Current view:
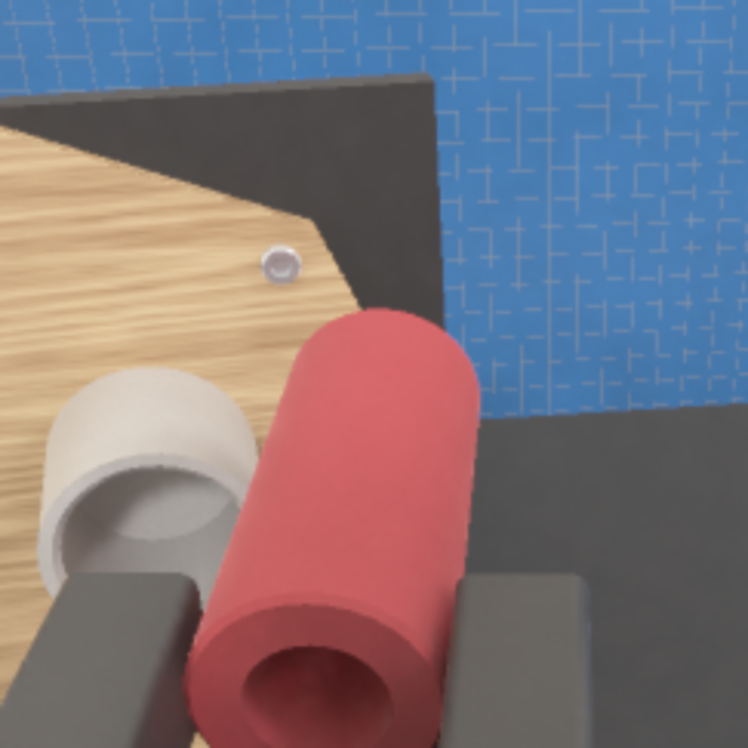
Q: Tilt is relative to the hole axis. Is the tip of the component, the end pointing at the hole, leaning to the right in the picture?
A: Yes
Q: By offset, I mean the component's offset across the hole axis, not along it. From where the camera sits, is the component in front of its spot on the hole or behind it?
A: in front
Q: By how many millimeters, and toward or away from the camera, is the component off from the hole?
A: 24.4 mm toward the camera.
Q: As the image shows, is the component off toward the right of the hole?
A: Yes
